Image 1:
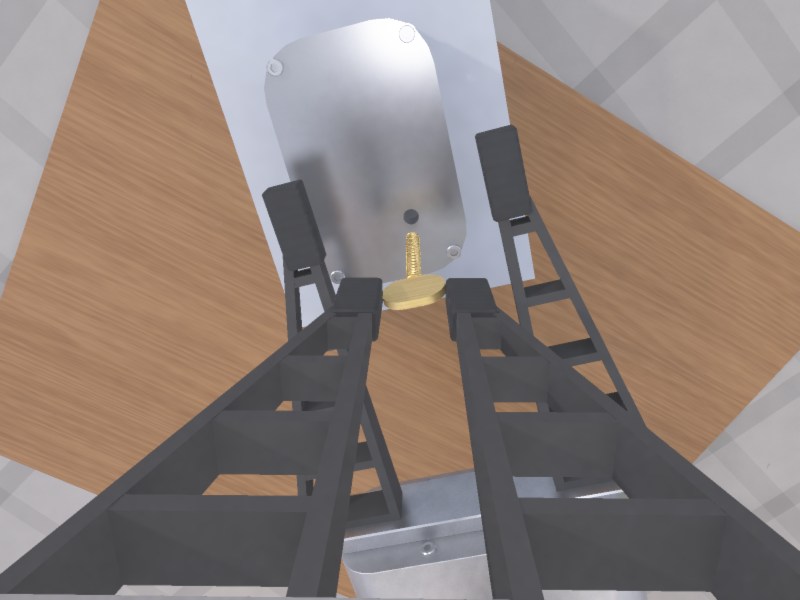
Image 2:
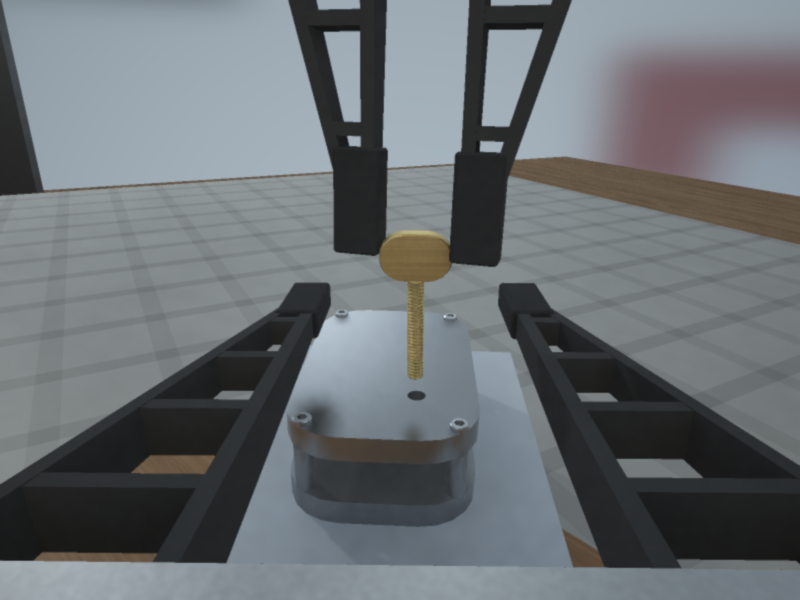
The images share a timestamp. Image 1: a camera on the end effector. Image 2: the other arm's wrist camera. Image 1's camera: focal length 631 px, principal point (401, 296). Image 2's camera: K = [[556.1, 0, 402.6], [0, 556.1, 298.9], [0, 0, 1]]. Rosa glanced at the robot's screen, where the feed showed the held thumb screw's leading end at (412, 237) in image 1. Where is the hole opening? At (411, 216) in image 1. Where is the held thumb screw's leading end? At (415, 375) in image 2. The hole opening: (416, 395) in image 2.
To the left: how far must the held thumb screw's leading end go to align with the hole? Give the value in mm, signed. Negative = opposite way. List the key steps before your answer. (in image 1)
Tip at (412, 237), hole at (411, 216)
Gap along the axis ≈ 8.0 mm
Pushed straight in, it lands at (412, 229)
Its miss has a component of 1.4 px to the right
Scale that way ≈ 3.35 px/mm
Offset = 1.4 / 3.35 = 0.4 mm
So: 0.4
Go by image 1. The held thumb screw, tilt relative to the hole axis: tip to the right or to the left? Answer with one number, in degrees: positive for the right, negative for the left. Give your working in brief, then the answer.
Tip at (412, 237)
30 mm back along its center line: (414, 289)
If it were straight, that would be at (413, 277)
The difference has a component of 0.9 px to the right
At about 4.06 px/mm, that's 0.9 / 4.06 = 0.2 mm
Its rear end leans asin(0.2 / 30) = 0° that way
So: 0
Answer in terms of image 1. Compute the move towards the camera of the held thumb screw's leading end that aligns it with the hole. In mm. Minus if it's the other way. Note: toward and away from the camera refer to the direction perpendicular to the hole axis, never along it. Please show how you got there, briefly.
Image 1: tip at (412, 237), hole at (411, 216)
Image 2: tip at (415, 375), hole at (416, 395)
Let g be the gap along the axis, d the offset away from image 1's camera, and s the offset to the right in image 1
s ≈ 0.4 mm
In image 1 it looks 6.0 mm out along the axis: 0.29 g + 0.96 d = 6.0
In image 2 it looks 4.8 mm out along the axis: 0.85 g - 0.51 d - 0.12 s = 4.8
Solving: g = 8.0 mm, d = 3.8 mm
So: 3.8
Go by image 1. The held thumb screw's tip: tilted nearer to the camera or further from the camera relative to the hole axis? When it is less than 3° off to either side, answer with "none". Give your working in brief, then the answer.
If it were straight, the held thumb screw would be seen about 19° from end-on
It's seen about 25° from end-on
Its rear end leans 25 - 19 = 6° further from the camera, so its tip points nearer to the camera
So: nearer
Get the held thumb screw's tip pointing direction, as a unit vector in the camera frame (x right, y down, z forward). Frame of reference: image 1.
[0.00, -0.51, 0.86]
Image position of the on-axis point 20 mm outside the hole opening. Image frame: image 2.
(418, 323)
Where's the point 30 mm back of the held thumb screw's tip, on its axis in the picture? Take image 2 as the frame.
(415, 262)
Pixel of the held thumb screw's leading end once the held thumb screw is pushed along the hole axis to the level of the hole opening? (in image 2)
(414, 403)
